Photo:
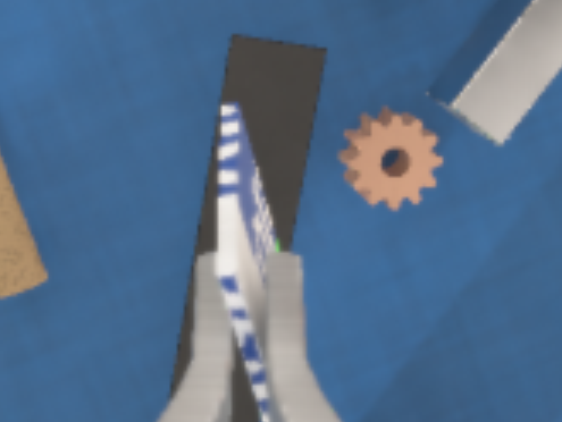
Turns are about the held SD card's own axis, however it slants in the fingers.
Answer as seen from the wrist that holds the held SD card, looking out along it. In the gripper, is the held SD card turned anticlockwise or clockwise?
anticlockwise
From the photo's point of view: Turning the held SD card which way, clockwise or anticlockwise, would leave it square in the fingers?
clockwise
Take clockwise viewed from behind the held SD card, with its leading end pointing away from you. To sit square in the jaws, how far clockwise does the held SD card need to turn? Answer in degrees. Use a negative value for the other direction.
13
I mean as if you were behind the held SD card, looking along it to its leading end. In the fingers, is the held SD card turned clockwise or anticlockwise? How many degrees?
anticlockwise, 13 deg
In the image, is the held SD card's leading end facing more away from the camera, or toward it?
away
